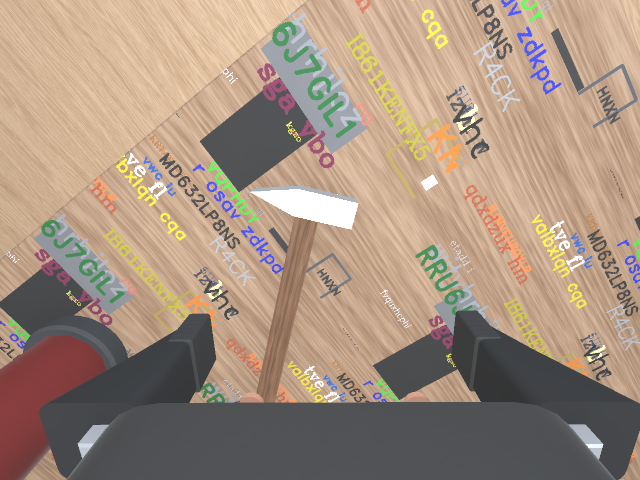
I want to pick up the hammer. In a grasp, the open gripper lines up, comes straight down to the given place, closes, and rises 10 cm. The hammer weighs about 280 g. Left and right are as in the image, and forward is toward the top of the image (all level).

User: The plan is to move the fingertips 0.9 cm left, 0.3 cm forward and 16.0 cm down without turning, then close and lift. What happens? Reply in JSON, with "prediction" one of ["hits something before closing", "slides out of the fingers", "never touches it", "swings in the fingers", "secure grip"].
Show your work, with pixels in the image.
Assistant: Open fingertips: [266, 223] and [372, 221]
Their height above the table: 0.8 cm
Way in: clear.
The fingers overlap it by 1.4 cm from their tips.
Width at the pads: 5.2 cm
Once gripped, the pads press on it about 15° from head-on.
Weight: about 280 g
Center of mass: [308, 222], 1.2 cm horizontally from the middle of where it's gripped
The pads can hold that.
Answer: {"prediction": "secure grip"}
